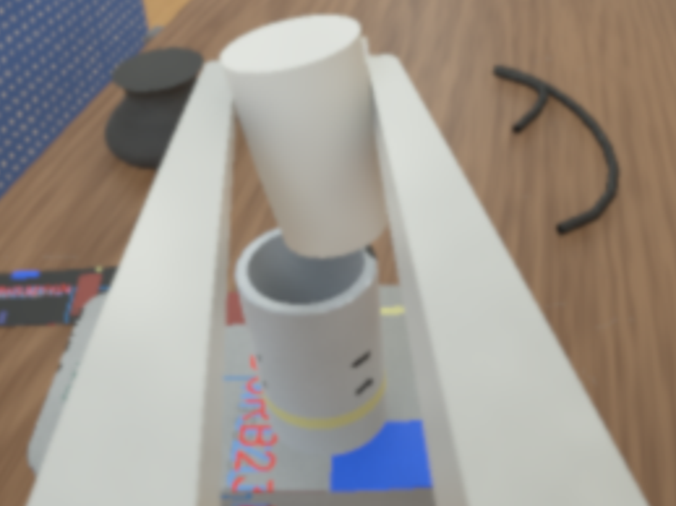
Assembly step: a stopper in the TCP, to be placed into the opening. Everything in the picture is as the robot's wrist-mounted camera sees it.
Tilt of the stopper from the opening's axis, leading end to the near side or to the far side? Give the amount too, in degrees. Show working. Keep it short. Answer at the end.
If it were straight, the stopper would be seen about 52° from end-on
It's seen about 57° from end-on
Its rear end leans 57 - 52 = 5° to the far side, so its leading end points to the near side
So: near side, 5 deg

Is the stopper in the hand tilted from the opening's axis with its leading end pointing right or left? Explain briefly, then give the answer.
Leading end at (335, 225)
30 mm back along its center line: (298, 76)
If it were straight, that would be at (318, 79)
The difference has a component of 20.1 px left
At about 6.13 px/mm, that's 20.1 / 6.13 = 3.3 mm
Its rear end leans asin(3.3 / 30) = 6° that way, so its leading end points right
So: right

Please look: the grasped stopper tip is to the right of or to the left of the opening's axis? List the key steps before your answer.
Leading end at (335, 225), opening at (305, 264)
Gap along the axis ≈ 8.5 mm
Pushed straight in, it lands at (339, 260)
Its miss has a component of 34.2 px right
Scale that way ≈ 5.36 px/mm
Offset = 34.2 / 5.36 = 6.4 mm
So: right

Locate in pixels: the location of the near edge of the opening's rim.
(309, 304)

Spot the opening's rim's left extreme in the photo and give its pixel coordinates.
(246, 271)

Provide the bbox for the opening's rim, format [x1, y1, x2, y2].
[246, 227, 364, 305]

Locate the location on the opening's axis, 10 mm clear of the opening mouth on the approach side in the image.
(299, 222)
